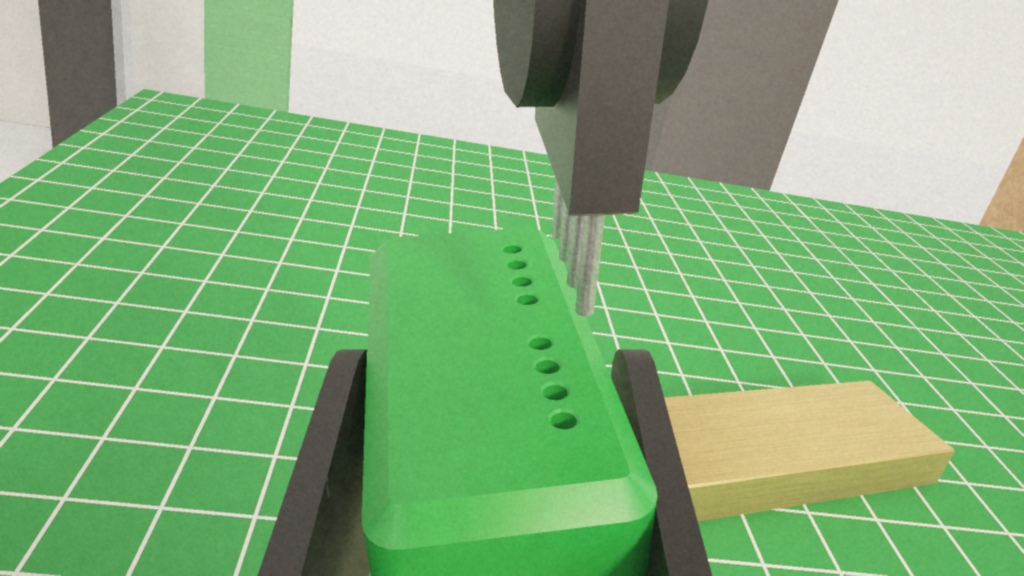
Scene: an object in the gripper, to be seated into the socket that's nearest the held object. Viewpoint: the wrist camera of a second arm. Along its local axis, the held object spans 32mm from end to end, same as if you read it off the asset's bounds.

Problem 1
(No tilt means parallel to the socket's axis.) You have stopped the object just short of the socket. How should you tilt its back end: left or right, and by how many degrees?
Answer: Left, 3°

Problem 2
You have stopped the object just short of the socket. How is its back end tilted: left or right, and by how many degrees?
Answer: Right, 3°

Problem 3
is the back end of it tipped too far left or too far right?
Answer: right

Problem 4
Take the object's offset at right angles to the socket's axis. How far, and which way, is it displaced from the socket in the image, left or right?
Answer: 1 mm right

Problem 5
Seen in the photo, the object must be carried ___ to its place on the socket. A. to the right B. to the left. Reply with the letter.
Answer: B

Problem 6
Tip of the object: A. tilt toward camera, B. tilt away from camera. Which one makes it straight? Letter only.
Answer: A

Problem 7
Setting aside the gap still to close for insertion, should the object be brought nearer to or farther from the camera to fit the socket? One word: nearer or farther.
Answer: nearer
